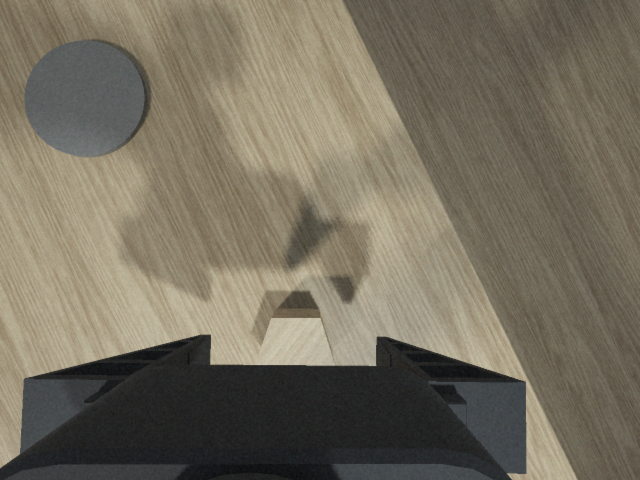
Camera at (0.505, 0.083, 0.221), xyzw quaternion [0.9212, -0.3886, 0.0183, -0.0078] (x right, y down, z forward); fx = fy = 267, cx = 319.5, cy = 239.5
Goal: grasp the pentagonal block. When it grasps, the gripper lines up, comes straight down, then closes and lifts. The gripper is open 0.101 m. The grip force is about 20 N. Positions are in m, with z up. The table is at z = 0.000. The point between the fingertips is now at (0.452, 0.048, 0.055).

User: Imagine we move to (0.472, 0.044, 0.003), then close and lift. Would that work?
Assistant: Yes.

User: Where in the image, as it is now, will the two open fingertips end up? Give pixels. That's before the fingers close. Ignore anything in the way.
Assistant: (255, 310) and (380, 312)
